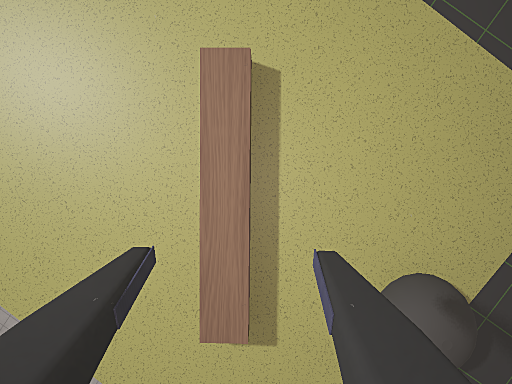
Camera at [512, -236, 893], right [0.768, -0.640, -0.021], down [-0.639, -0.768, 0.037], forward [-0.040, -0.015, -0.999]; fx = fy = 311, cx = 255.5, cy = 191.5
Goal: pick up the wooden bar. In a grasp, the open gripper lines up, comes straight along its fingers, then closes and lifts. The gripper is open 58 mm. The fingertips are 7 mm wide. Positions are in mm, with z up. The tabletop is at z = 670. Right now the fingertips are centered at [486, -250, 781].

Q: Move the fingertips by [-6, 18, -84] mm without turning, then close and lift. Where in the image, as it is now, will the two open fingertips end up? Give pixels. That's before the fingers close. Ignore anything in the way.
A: [174, 207] and [265, 209]

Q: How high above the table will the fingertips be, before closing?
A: 27 mm

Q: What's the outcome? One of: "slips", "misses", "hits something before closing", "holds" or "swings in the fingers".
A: misses
